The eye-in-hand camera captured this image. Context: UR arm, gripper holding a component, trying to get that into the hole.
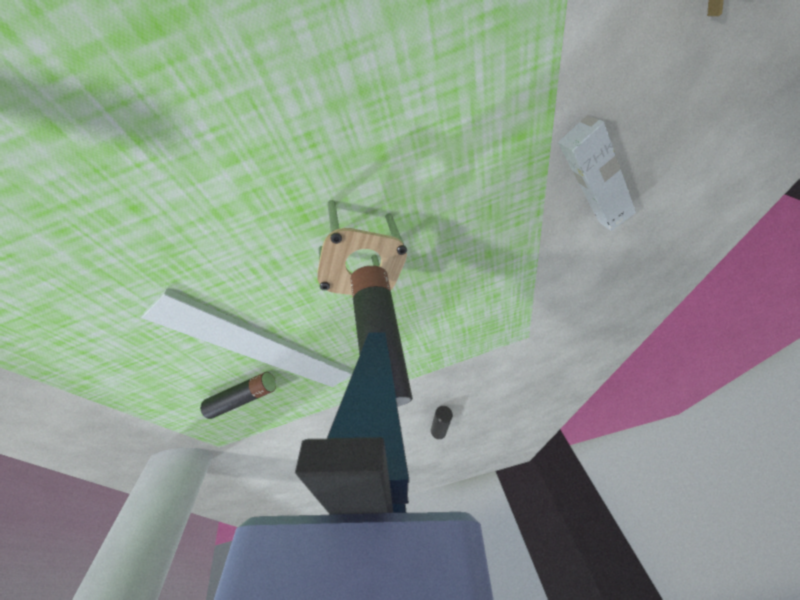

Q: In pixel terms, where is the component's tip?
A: (369, 276)

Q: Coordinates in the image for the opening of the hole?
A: (364, 264)

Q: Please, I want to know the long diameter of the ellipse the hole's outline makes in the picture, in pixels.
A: 37 px

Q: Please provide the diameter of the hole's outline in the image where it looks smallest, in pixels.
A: 29 px

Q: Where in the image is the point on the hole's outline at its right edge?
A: (382, 260)

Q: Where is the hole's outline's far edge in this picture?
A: (367, 278)

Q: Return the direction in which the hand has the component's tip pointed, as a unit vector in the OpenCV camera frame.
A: [-0.19, -0.84, 0.51]

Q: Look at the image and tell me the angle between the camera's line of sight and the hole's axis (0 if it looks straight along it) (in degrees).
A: 38°

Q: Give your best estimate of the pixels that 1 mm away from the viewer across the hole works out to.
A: 1.3

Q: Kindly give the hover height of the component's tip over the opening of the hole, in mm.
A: 13.4 mm

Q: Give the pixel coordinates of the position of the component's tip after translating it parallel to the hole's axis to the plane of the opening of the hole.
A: (365, 262)

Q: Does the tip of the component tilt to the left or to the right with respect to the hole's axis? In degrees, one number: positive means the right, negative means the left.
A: 3

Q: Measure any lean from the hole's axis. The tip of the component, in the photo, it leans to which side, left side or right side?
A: right

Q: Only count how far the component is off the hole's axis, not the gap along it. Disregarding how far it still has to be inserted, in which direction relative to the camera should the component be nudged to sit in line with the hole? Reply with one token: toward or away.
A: away

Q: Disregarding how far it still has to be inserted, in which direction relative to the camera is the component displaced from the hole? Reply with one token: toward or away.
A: toward

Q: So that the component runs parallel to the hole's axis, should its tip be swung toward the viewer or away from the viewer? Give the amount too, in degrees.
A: Away, 12°

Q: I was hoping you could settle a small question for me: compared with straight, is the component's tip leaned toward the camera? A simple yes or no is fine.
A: Yes
